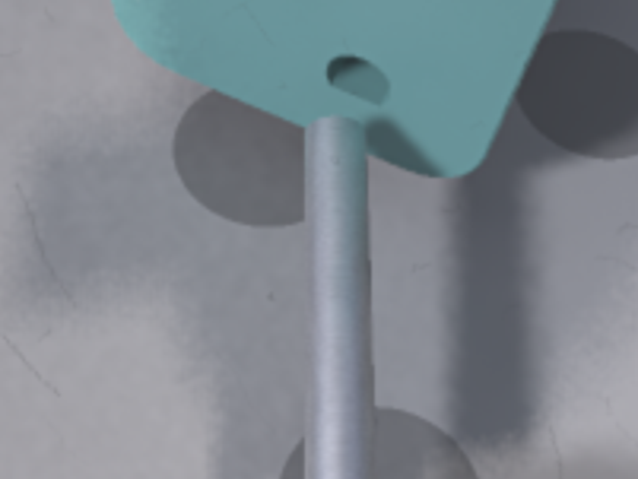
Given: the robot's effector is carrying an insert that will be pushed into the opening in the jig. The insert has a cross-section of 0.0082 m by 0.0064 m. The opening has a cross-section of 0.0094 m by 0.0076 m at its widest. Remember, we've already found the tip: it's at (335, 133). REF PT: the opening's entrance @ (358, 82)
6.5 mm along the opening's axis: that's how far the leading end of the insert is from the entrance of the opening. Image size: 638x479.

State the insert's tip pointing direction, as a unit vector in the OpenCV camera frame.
[-0.02, -0.92, 0.40]
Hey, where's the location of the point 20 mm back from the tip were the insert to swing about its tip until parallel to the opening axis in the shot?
(273, 249)
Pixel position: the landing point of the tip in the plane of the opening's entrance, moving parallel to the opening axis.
(354, 99)
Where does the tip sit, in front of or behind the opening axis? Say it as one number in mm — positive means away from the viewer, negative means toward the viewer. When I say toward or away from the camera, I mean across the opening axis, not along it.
3.6
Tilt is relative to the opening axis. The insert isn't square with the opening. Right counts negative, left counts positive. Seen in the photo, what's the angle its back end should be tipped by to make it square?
24°
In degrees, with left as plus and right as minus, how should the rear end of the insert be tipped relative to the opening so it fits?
+24°
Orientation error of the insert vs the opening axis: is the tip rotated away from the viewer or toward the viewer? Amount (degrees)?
0°
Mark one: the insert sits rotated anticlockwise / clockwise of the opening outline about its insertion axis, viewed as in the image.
anticlockwise
